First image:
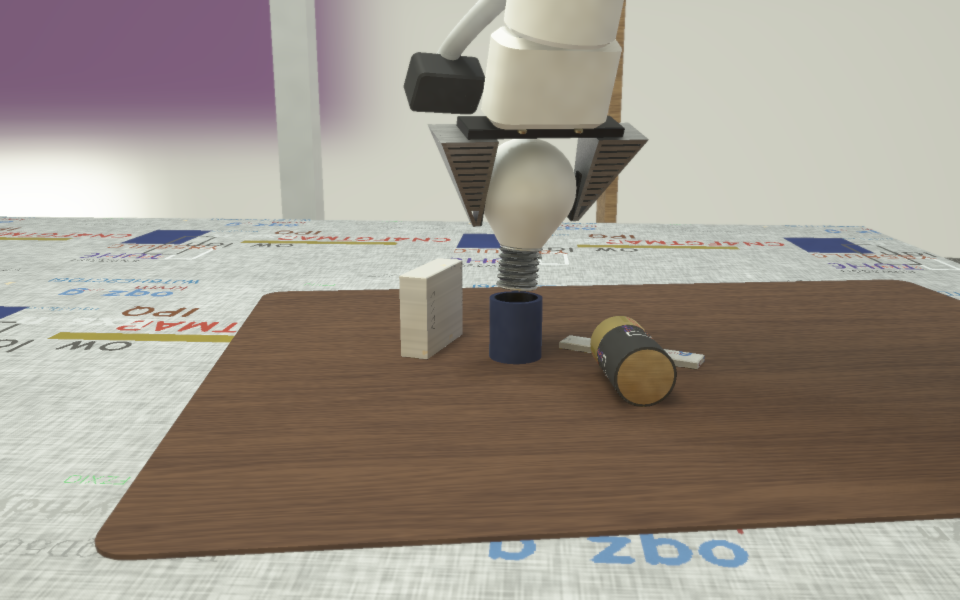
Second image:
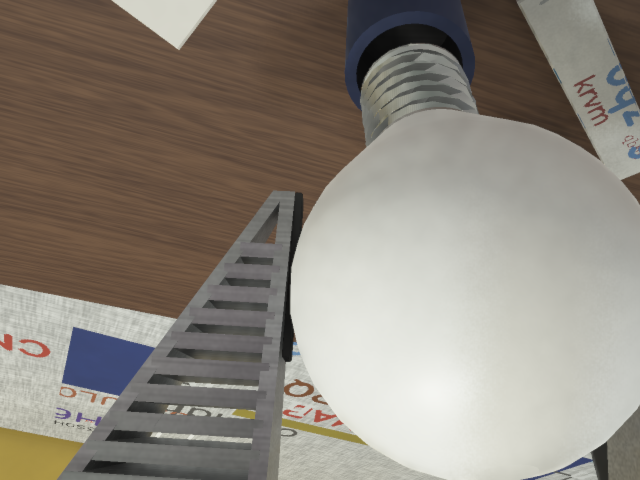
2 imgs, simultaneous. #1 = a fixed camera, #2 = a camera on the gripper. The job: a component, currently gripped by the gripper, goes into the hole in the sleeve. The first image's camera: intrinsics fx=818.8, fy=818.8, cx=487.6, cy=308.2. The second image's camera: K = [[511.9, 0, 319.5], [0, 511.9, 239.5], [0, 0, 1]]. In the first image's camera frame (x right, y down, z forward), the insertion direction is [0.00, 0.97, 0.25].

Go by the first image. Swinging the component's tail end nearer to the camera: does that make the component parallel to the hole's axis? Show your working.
If it were straight, the component would be seen about 77° from end-on
It's seen about 79° from end-on
Its tail end leans 79 - 77 = 2° further from the camera, so its leading end points nearer to the camera
Answer: Yes
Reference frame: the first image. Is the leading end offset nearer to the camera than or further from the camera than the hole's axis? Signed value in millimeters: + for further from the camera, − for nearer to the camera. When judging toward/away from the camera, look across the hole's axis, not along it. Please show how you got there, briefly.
The first image: leading end at [516, 287], hole at [516, 297]
The second image: leading end at [411, 88], hole at [408, 74]
Let g be the gap along the axis, d the offset away from the first image's camera, and s the offset to the right in the first image
s ≈ 0.3 mm
In the first image it looks 6.2 mm out along the axis: 0.97 g + 0.24 d = 6.2
In the second image it looks 3.5 mm out along the axis: 0.53 g - 0.68 d + 0.51 s = 3.5
Solving: g = 6.4 mm, d = 0.1 mm
Answer: 0.1
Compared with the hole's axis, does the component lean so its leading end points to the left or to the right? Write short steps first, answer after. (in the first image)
Leading end at [516, 287]
50 mm back along its center line: [524, 204]
If it were straight, that would be at [517, 204]
The difference has a component of 7.0 px to the right
At about 1.69 px/mm, that's 7.0 / 1.69 = 4.1 mm
Its tail end leans asin(4.1 / 50) = 5° that way, so its leading end points to the left
Answer: Left
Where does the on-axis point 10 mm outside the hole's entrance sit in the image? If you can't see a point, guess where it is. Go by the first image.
[516, 281]
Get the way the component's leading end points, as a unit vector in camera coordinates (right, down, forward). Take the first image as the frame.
[-0.09, 0.97, 0.23]
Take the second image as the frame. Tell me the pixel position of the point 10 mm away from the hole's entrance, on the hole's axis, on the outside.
[411, 97]
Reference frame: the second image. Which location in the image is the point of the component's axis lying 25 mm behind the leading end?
[428, 156]
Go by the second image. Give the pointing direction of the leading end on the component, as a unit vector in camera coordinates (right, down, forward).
[-0.03, -0.77, 0.64]
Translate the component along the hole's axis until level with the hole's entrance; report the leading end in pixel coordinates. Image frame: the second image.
[410, 74]
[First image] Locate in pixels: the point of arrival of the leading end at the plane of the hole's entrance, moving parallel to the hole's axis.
[516, 297]
